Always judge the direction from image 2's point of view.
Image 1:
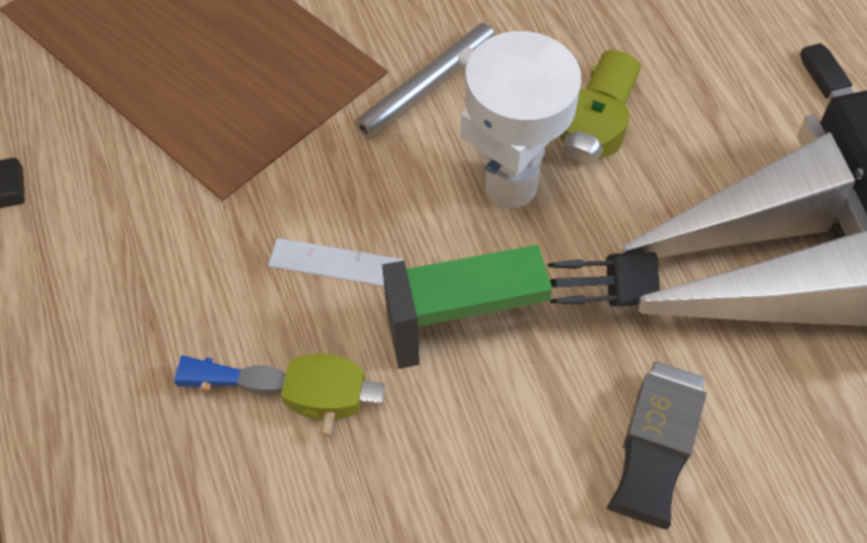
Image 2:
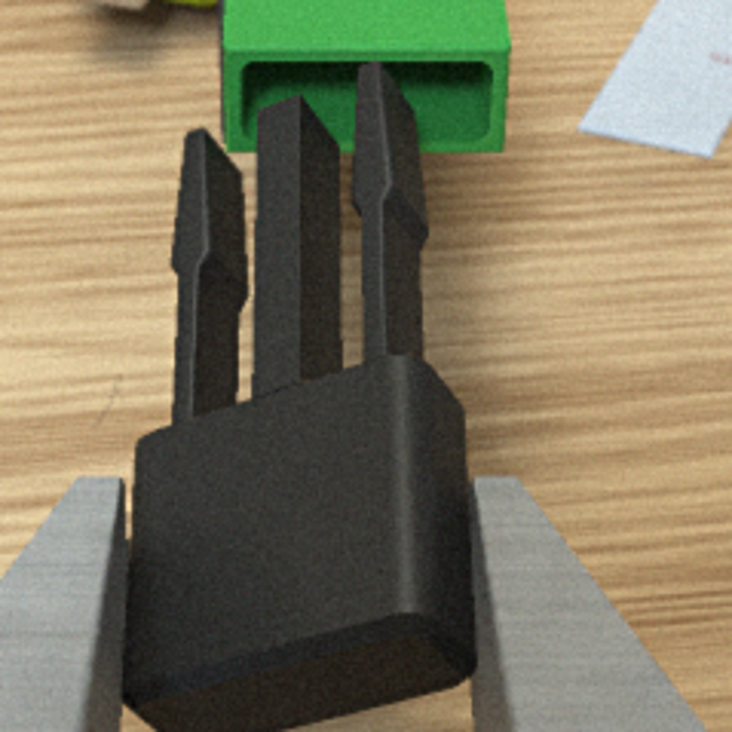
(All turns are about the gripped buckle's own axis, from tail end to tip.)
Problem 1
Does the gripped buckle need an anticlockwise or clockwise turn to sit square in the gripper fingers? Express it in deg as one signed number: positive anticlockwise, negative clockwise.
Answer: -28

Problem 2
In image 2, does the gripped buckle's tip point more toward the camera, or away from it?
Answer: away
